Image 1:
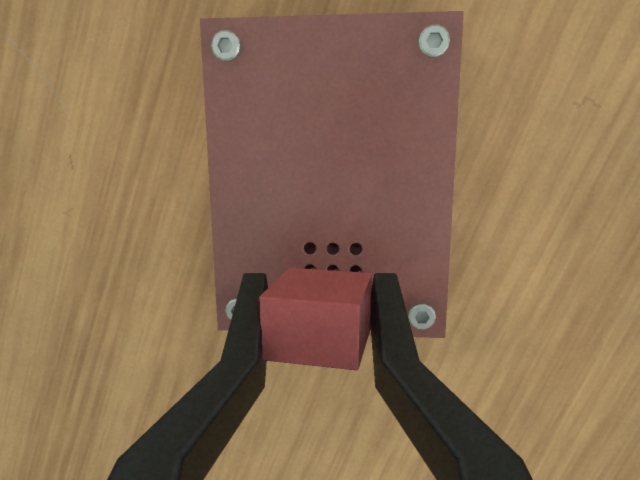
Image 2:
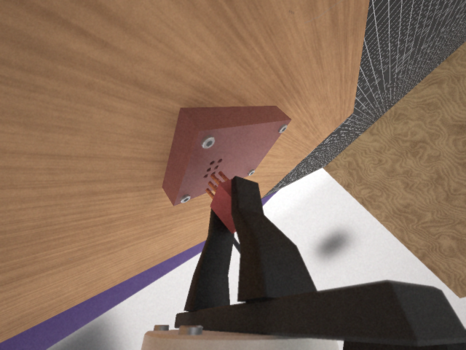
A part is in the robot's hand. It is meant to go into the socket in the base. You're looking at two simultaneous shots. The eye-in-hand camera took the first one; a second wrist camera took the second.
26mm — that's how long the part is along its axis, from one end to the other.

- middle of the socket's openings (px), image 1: (332,260)
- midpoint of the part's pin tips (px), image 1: (337,285)
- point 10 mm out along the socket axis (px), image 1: (329,273)
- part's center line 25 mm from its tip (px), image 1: (308,332)
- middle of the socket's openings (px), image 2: (213,168)
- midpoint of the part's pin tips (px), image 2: (213,181)
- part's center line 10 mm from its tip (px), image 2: (225,194)
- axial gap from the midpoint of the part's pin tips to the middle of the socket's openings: 6 mm
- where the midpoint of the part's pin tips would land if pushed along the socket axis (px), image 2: (206,172)
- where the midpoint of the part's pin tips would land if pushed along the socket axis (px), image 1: (339,276)
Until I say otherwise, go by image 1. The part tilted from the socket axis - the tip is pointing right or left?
right
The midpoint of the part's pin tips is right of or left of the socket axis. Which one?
right
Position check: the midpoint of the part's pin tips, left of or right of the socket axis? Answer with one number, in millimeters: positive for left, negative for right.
-2
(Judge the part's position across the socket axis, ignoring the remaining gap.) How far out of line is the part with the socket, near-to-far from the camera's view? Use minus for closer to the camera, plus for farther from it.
+3 mm
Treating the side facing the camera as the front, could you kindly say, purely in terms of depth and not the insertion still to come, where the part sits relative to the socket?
Behind it
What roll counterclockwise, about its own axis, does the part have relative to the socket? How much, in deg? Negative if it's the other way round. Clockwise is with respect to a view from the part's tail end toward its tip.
0
